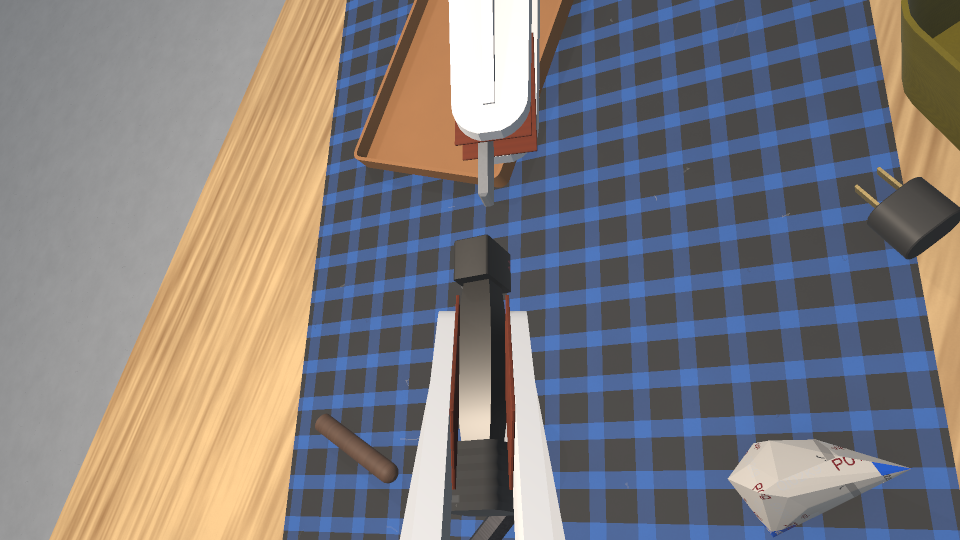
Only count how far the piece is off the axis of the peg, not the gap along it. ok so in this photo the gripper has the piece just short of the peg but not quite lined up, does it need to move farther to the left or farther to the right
farther to the right
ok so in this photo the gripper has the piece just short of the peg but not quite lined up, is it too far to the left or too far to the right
too far to the left
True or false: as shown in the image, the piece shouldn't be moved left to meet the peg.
True
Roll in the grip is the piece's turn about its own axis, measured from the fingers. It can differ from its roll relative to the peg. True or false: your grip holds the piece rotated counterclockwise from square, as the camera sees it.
True
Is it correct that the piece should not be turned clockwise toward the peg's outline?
No
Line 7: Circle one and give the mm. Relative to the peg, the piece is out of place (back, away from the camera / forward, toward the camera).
Forward, toward the camera, 4 mm
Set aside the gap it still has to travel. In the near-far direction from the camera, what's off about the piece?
It's too near the camera.
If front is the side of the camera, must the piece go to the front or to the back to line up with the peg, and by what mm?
To the back, 4 mm.
